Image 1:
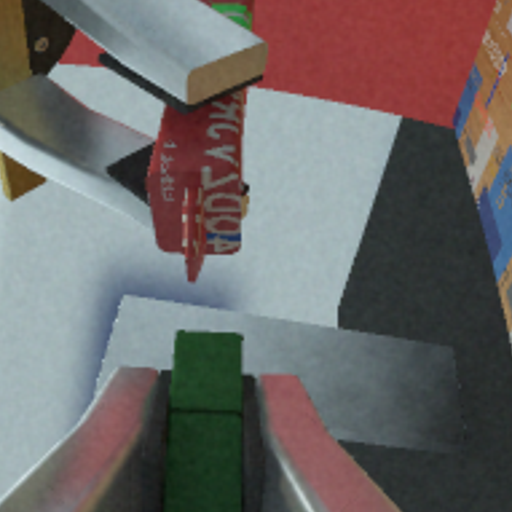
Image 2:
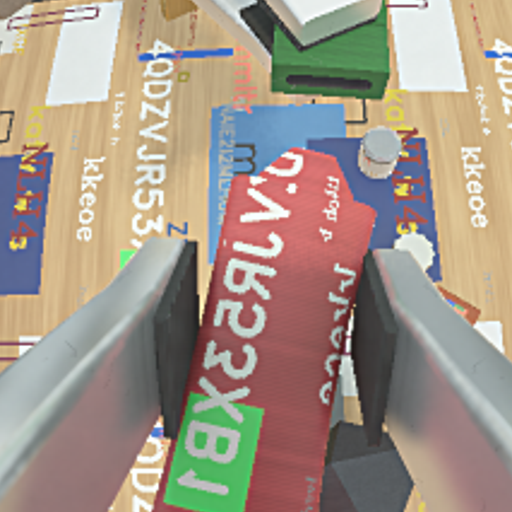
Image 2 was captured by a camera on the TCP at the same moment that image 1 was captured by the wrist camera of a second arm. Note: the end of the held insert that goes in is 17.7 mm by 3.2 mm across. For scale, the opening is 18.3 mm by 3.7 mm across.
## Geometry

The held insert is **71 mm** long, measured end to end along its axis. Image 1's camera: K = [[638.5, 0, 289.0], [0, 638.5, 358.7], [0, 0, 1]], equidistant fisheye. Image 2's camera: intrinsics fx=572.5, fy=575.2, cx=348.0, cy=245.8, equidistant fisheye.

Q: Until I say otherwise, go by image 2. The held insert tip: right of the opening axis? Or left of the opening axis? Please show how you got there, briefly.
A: Tip at (313, 153), opening at (329, 82)
Gap along the axis ≈ 20.1 mm
Pushed straight in, it lands at (316, 69)
Its miss has a component of 12.9 px left
Scale that way ≈ 4.85 px/mm
Offset = 12.9 / 4.85 = 2.7 mm
=> Left
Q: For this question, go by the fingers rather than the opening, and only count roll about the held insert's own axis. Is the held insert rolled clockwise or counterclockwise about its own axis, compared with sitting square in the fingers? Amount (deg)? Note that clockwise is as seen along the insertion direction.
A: Clockwise, 4 deg
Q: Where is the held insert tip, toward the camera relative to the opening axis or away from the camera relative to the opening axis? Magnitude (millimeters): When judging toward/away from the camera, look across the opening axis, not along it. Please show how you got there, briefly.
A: Image 2: tip at (313, 153), opening at (329, 82)
Image 1: tip at (190, 270), opening at (207, 377)
Let g be the gap along the axis, d the offset away from image 2's camera, and s the offset to the right in image 2
s ≈ -2.7 mm
In image 2 it looks 13.2 mm out along the axis: 0.78 g + 0.62 d + 0.01 s = 13.2
In image 1 it looks -3.9 mm across the axis (right is positive): 1.0 d - 0.08 s = -3.9
Solving: g = 20.2 mm, d = -4.1 mm
=> Toward, 4.1 mm
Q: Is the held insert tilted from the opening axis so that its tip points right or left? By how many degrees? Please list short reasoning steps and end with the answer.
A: Tip at (313, 153)
50 mm back along its center line: (252, 428)
If it were straight, that would be at (308, 434)
The difference has a component of 56.0 px left
At about 6.37 px/mm, that's 56.0 / 6.37 = 8.8 mm
Its rear end leans asin(8.8 / 50) = 10° that way, so its tip points right
=> Right, 10 deg
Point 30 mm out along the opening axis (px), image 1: (214, 243)
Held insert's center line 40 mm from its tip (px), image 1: (207, 112)
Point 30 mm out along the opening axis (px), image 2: (326, 211)
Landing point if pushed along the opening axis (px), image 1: (182, 366)
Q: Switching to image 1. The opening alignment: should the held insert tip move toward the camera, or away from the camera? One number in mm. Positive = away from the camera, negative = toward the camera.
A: 2.9
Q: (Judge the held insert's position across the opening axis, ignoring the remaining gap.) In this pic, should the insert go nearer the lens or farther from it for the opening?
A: Farther
